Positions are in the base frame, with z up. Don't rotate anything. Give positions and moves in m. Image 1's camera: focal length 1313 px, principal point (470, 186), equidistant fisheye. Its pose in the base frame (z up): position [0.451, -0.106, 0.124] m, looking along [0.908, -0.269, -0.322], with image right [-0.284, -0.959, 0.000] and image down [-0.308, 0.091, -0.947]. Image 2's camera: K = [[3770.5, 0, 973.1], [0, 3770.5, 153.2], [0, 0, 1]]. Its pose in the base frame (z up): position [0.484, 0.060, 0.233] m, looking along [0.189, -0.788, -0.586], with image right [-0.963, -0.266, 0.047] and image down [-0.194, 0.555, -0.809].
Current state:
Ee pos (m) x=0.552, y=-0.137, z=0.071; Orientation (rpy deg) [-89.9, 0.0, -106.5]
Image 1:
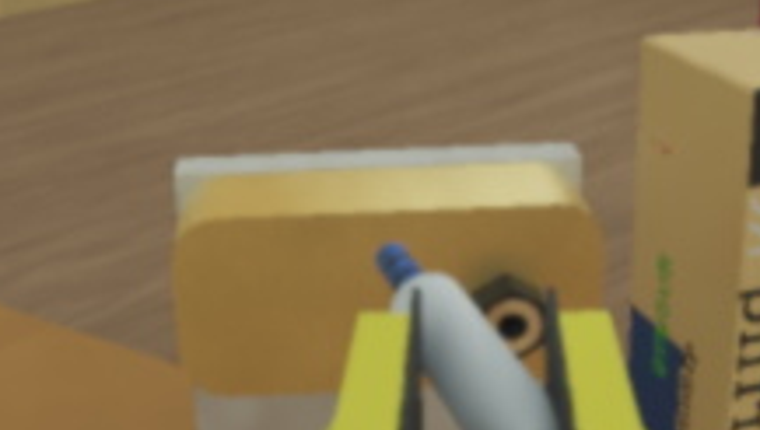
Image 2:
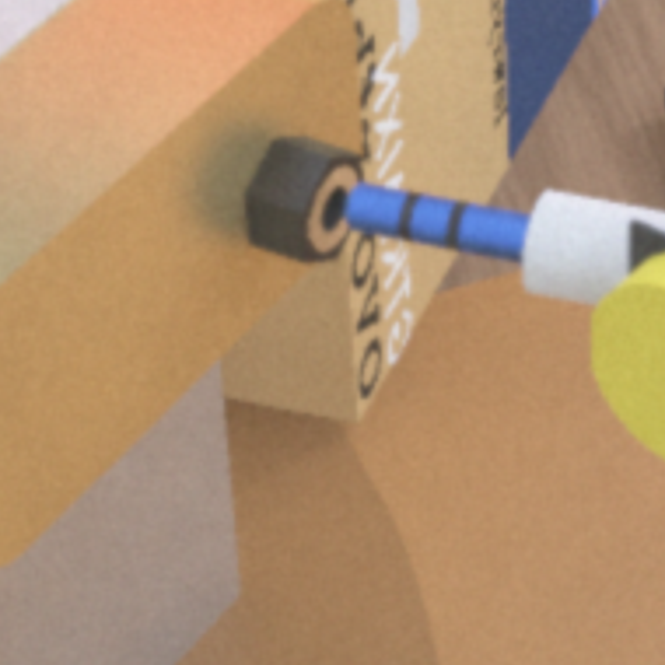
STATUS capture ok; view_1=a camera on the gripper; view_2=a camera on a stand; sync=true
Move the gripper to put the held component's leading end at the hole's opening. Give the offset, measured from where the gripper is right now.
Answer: x=0.009, y=-0.017, z=-0.014
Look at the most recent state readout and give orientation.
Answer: [-89.9, 0.0, -106.5]
